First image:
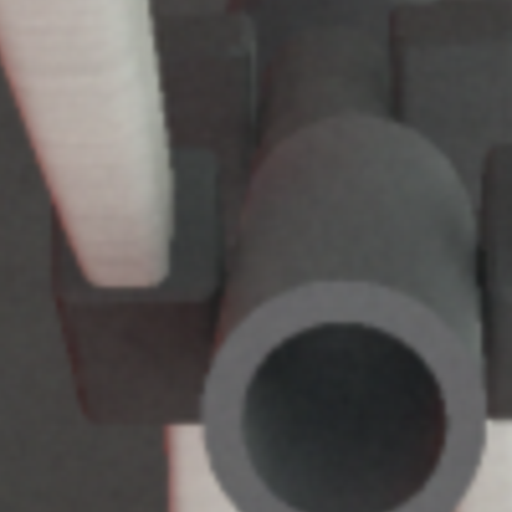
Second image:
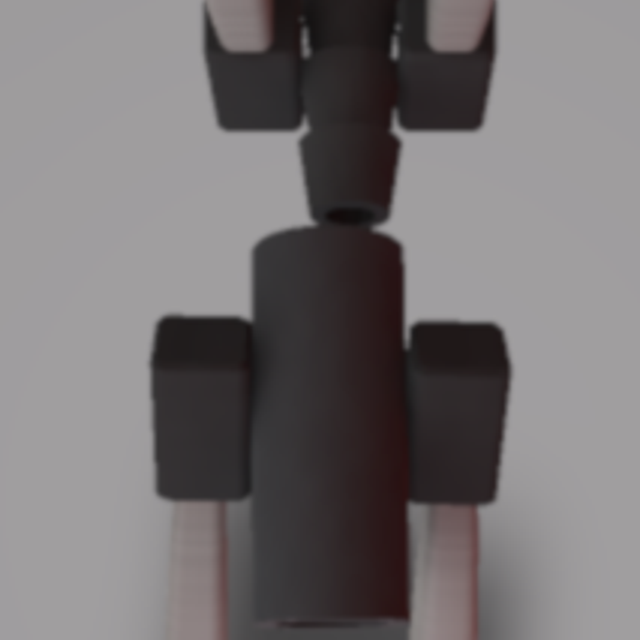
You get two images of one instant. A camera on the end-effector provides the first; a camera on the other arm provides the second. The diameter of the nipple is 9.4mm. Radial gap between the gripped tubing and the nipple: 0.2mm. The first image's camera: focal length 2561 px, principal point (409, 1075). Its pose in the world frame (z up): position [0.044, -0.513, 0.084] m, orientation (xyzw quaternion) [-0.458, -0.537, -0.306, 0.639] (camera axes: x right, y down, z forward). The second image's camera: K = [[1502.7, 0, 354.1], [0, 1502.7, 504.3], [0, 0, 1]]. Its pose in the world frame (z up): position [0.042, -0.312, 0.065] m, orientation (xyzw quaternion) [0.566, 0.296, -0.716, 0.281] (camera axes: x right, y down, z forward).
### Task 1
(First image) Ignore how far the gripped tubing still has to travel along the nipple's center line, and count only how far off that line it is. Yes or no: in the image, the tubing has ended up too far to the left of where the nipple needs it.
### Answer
No

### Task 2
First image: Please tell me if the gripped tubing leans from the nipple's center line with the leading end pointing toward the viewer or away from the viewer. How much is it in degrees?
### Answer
Away, 1°

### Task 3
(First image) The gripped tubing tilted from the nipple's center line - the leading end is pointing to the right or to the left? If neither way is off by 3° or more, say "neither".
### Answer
neither
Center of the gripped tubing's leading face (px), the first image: (357, 235)
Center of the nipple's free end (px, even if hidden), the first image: (324, 215)
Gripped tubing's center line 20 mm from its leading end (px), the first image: (350, 339)
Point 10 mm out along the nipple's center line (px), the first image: (322, 265)
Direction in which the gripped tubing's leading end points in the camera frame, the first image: [0.00, -0.55, 0.84]
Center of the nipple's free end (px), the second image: (349, 216)
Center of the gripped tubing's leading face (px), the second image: (328, 248)
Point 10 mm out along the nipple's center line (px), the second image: (349, 324)
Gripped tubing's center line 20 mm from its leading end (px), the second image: (330, 470)
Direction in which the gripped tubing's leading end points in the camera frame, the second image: [-0.01, -0.99, 0.15]
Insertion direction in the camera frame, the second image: [0.00, -0.99, 0.17]
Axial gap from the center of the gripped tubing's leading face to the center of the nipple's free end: 3.2 mm
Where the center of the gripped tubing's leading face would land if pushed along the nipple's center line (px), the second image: (328, 214)
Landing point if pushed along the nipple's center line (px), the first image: (357, 219)
